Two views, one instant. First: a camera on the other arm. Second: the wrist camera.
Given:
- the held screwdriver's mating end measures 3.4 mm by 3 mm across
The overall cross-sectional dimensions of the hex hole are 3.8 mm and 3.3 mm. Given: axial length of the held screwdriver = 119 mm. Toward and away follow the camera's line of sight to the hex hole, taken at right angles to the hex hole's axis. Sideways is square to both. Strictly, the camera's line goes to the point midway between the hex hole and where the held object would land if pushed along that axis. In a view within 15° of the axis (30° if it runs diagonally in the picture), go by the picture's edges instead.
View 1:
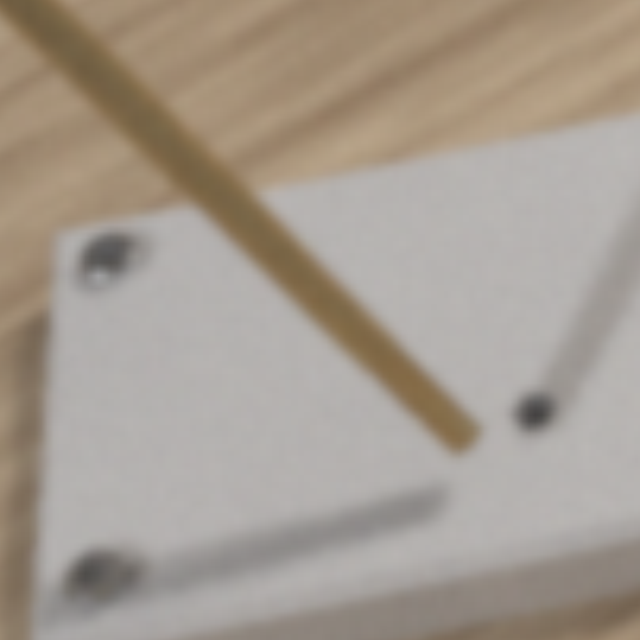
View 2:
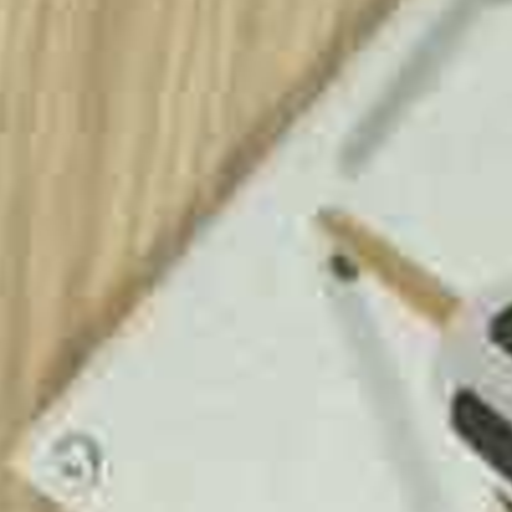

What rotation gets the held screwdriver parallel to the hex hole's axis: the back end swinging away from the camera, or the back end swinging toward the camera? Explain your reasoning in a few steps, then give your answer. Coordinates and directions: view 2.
Tip at [328, 220]
30 mm back along its center line: [426, 294]
If it were straight, that would be at [258, 334]
The difference has a component of 99.6 px toward the camera
At about 11.44 px/mm, that's 99.6 / 11.44 = 8.7 mm
Its back end leans asin(8.7 / 30) = 17° that way, so its tip points away from the camera
Answer: away
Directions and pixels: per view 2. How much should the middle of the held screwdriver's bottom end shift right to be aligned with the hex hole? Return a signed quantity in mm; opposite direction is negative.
+3.7
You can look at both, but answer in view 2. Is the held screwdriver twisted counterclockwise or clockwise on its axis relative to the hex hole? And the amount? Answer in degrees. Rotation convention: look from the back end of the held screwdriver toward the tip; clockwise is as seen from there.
Unclear from this view: probably between 7° clockwise and 27° counterclockwise. A closer look or another angle would help.
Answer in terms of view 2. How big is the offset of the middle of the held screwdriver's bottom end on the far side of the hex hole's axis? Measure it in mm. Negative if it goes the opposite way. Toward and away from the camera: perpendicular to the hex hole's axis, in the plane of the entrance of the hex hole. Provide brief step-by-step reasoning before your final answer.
View 2: tip at [328, 220], hex hole at [346, 265]
View 1: tip at [466, 441], hex hole at [534, 410]
Let g be the gap along the axis, d the offset away from view 2's camera, and s the offset to the right in view 2
s ≈ -3.7 mm
In view 2 it looks -2.9 mm out along the axis: 0.37 g + 0.93 d + 0.02 s = -2.9
In view 1 it looks 0.2 mm out along the axis: 0.59 g - 0.1 d + 0.8 s = 0.2
Solving: g = 4.5 mm, d = -4.8 mm
Answer: -4.8
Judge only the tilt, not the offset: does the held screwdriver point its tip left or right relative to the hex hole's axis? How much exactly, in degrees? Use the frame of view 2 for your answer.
20° left
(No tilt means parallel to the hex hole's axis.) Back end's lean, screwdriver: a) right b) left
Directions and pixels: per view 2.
a
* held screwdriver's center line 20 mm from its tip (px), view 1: [288, 263]
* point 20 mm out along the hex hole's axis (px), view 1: [457, 262]
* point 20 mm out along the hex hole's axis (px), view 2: [306, 339]
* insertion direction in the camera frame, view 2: [-0.01, -0.23, 0.97]
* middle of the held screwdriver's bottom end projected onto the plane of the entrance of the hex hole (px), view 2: [337, 205]
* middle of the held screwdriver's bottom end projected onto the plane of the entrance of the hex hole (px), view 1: [484, 471]
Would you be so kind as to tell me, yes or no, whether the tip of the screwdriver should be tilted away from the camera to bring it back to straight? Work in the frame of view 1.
Yes
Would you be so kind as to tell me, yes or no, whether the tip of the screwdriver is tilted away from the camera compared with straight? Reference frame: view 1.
No
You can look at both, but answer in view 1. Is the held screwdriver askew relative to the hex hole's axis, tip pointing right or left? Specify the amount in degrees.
14° right
